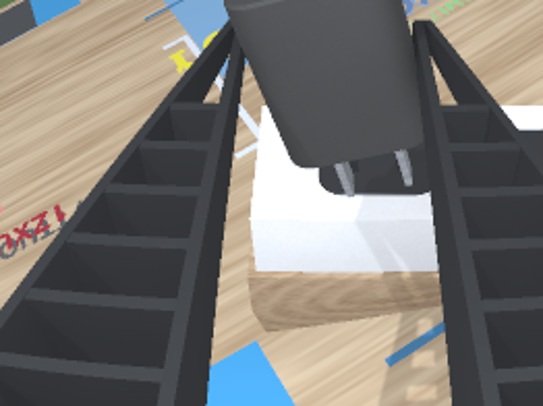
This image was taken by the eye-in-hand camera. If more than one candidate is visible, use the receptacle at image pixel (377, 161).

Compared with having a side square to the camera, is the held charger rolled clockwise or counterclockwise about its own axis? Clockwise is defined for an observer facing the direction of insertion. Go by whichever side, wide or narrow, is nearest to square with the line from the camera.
Clockwise
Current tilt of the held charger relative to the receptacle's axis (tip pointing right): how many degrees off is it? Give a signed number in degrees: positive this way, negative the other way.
16
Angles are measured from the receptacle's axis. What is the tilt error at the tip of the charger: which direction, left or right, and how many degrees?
Right, 16°
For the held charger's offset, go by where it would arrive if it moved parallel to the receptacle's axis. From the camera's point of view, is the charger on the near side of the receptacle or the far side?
The near side.
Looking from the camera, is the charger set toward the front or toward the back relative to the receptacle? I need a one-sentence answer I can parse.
It is set toward the front.
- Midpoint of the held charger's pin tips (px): (379, 182)
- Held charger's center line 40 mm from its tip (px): (327, 31)
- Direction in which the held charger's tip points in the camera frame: [0.26, 0.80, 0.54]
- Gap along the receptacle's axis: 23.9 mm
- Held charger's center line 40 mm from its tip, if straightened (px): (389, 26)
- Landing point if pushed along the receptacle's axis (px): (374, 251)
